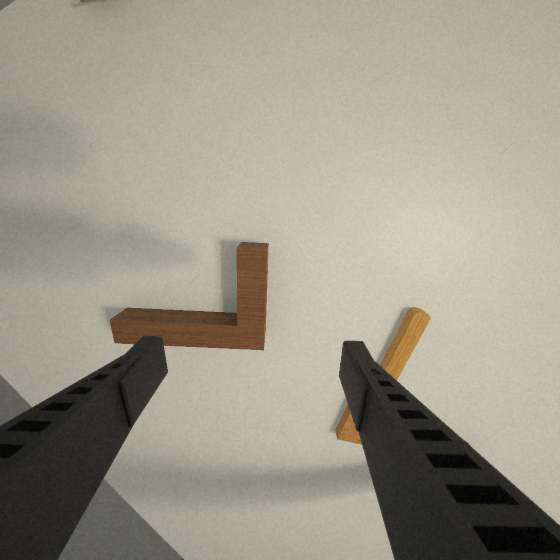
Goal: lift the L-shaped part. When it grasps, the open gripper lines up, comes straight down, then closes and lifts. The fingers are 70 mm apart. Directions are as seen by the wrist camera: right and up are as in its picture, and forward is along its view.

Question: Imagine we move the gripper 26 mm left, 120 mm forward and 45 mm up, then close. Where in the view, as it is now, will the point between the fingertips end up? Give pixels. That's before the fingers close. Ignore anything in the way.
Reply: [239, 264]

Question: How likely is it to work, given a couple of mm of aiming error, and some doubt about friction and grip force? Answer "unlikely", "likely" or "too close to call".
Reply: likely
